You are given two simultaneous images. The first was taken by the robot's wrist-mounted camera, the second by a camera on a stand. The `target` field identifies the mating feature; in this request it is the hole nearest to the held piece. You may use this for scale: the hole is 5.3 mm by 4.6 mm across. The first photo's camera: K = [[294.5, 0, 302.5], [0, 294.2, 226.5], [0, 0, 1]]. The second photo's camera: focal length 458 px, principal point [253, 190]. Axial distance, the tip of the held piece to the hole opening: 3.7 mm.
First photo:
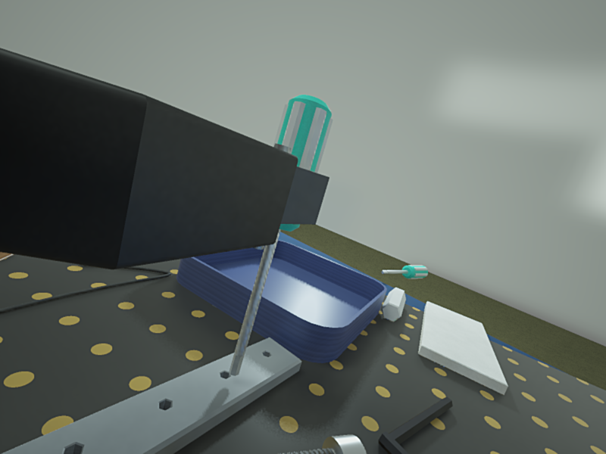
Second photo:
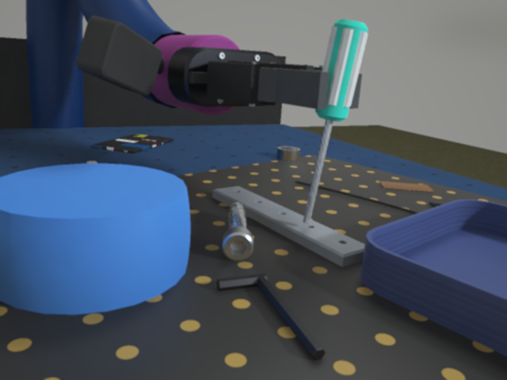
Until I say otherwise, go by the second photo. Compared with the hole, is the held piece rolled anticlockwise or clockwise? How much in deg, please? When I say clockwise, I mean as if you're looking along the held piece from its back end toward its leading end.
Hard to tell from this view: probably between 9° clockwise and 24° anticlockwise. I'd look again from closer, or from another side.

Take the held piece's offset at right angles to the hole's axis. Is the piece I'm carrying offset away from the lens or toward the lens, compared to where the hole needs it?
It's offset toward the lens.

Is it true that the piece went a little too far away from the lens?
No

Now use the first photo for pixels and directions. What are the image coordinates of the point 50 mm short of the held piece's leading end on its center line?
[262, 273]

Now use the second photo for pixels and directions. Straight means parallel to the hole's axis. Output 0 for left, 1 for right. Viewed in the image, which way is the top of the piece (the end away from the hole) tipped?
1

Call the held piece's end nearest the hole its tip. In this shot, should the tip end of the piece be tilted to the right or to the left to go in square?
It should be tilted to the right.

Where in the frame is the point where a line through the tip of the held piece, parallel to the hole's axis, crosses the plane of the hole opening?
[305, 227]

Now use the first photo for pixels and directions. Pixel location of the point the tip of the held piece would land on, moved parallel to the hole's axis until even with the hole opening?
[231, 380]

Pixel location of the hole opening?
[225, 374]

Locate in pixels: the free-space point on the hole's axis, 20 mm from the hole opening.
[235, 338]

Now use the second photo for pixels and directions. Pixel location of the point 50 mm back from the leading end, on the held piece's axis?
[322, 152]

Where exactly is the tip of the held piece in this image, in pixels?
[306, 222]

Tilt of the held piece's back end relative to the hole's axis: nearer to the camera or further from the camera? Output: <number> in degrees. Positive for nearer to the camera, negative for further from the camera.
1

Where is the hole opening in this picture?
[310, 226]

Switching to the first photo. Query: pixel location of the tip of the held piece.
[233, 373]

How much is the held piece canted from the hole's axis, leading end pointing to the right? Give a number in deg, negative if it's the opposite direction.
-1

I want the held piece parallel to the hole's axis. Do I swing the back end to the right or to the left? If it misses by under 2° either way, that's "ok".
ok

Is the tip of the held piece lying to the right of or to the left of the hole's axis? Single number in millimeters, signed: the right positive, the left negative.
3.7

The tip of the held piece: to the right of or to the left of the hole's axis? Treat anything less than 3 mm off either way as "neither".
right
